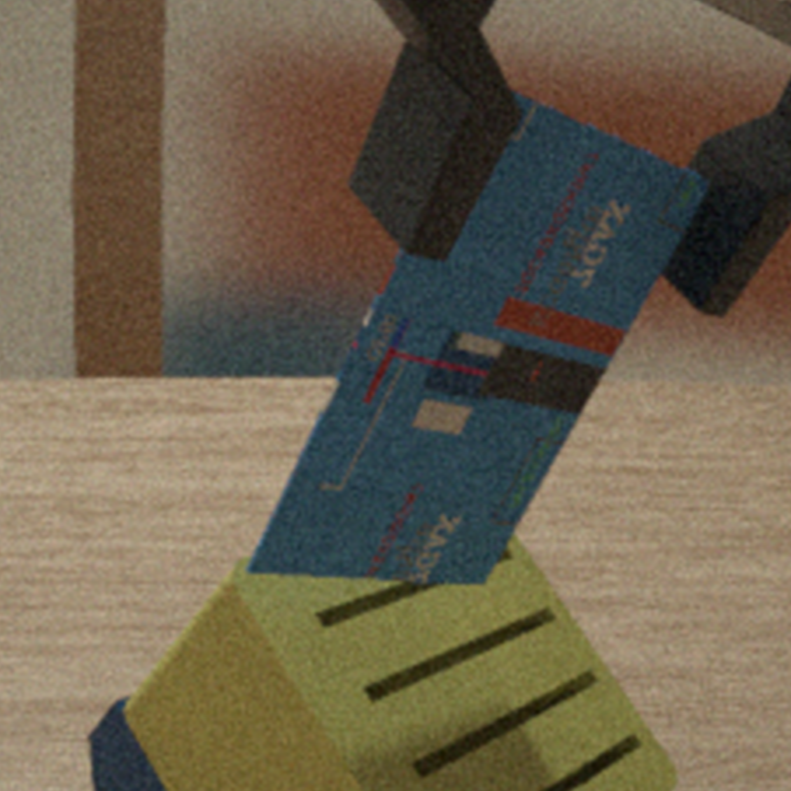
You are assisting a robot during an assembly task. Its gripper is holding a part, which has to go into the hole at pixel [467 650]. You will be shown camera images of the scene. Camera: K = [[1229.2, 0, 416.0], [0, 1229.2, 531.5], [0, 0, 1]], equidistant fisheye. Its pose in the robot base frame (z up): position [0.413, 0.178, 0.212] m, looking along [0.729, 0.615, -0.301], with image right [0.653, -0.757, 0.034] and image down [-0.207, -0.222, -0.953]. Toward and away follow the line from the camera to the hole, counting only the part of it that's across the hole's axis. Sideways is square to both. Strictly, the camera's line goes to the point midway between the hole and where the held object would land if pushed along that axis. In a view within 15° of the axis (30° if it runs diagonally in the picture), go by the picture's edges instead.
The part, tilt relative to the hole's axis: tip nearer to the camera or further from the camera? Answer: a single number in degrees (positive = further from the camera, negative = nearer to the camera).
-14

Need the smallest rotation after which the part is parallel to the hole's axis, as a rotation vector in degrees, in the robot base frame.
[18, -7, -6]

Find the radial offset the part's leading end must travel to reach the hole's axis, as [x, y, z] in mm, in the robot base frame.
[20.9, -12.1, -11.0]

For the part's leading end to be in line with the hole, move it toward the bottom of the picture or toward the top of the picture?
down

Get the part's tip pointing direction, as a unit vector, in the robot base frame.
[-0.16, 0.39, -0.90]

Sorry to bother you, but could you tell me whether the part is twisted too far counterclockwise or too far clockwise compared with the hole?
Clockwise

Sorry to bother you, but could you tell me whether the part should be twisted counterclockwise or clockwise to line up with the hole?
Counterclockwise

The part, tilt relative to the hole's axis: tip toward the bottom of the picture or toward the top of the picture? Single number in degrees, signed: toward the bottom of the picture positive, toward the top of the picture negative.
15

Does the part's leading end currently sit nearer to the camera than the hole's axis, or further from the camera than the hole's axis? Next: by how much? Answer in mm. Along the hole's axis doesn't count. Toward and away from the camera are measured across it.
nearer, 15.8 mm

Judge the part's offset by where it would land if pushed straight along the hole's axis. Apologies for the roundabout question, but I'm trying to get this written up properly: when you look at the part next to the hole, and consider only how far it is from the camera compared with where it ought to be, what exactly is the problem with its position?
It's too close to the camera
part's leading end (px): [373, 579]
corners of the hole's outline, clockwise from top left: [361, 687], [548, 606], [556, 619], [371, 703]
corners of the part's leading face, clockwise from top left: [252, 570], [475, 582], [478, 585], [254, 574]
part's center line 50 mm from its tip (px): [504, 331]
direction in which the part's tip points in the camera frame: [-0.43, 0.81, 0.40]
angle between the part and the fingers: 9°
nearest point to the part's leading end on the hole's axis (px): [497, 624]
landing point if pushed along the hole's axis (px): [346, 608]
